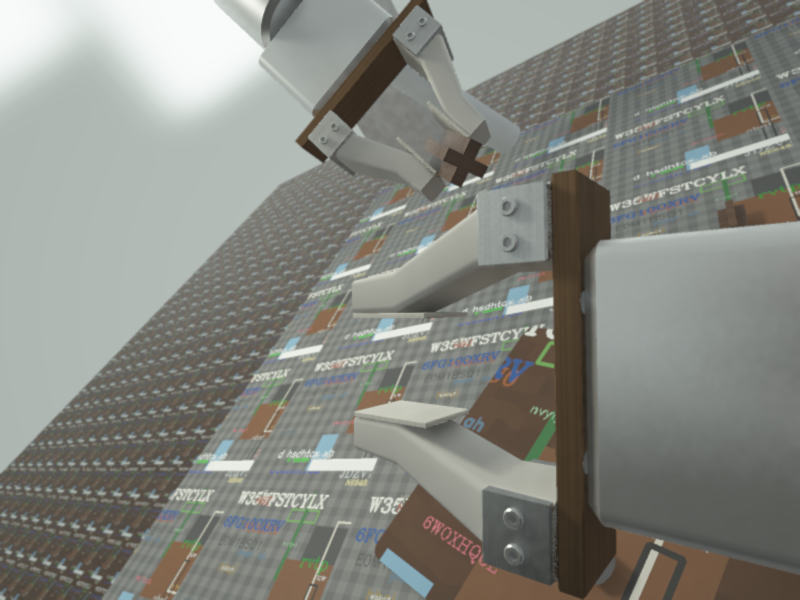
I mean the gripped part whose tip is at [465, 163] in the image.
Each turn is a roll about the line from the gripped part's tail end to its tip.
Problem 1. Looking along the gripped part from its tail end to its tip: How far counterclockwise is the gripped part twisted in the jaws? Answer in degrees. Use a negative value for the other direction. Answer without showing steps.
-19

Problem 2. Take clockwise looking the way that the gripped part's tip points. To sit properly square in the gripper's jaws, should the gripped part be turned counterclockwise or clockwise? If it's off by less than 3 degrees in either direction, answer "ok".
counterclockwise
